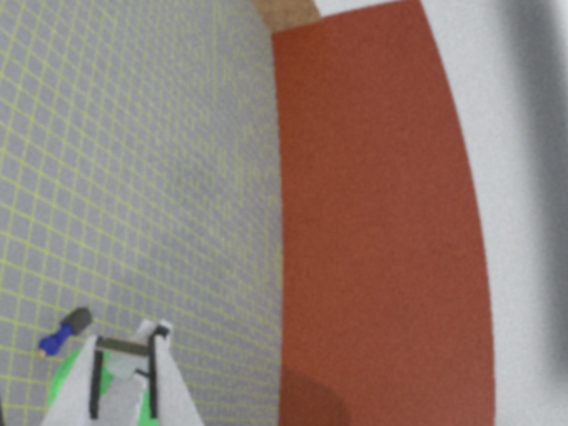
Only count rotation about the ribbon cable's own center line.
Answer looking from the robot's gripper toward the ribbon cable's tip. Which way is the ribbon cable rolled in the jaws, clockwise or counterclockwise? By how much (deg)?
Clockwise, 12 degrees

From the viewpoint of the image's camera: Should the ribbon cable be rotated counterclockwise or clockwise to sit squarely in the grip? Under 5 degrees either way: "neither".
Counterclockwise
